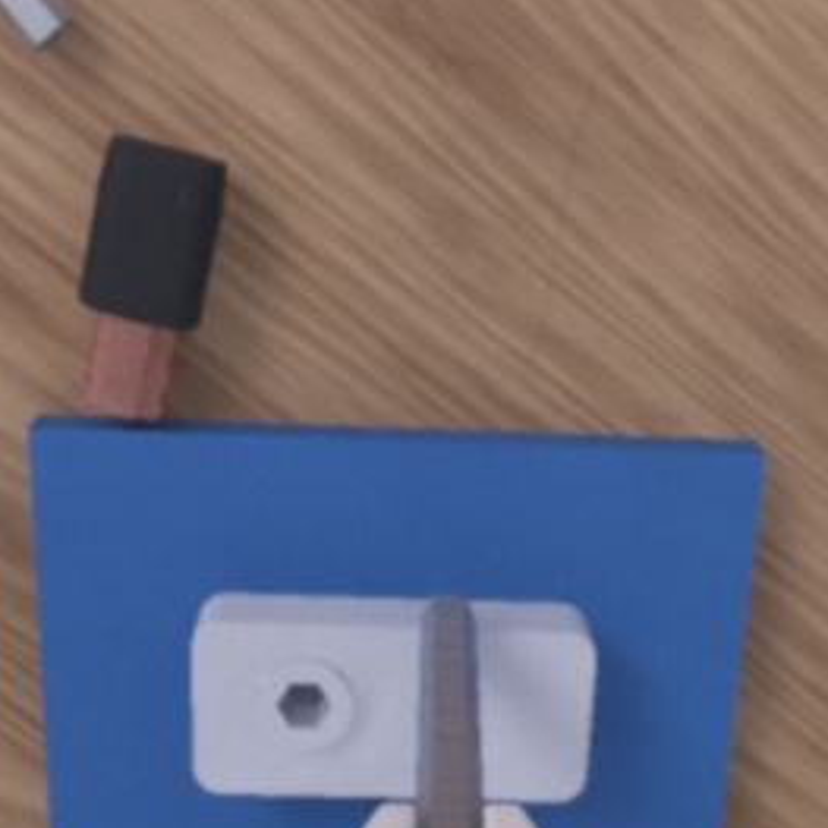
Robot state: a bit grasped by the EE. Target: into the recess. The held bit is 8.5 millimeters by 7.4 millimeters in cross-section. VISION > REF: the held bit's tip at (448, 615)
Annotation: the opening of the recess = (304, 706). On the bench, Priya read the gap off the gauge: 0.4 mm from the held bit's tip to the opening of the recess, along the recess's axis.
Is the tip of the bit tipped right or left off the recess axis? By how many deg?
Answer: 2° right
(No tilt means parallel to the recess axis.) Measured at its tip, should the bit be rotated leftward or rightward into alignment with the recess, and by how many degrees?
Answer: Leftward, 2°
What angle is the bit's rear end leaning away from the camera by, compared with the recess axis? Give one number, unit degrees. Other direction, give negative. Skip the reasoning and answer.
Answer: +4
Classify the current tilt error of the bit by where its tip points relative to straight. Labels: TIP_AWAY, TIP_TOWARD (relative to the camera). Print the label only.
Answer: TIP_TOWARD
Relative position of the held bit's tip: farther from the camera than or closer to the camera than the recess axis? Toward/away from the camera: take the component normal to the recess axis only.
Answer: Closer
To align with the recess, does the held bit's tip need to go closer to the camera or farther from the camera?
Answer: Farther
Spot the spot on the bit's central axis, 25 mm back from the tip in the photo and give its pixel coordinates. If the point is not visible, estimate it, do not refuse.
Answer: (448, 688)
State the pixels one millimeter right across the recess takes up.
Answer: 6.4
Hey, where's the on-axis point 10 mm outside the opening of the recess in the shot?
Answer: (301, 732)
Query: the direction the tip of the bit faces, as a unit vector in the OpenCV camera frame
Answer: [0.00, -0.45, 0.89]
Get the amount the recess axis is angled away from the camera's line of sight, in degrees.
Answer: 23
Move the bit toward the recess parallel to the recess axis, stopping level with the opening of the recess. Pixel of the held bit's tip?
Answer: (447, 614)
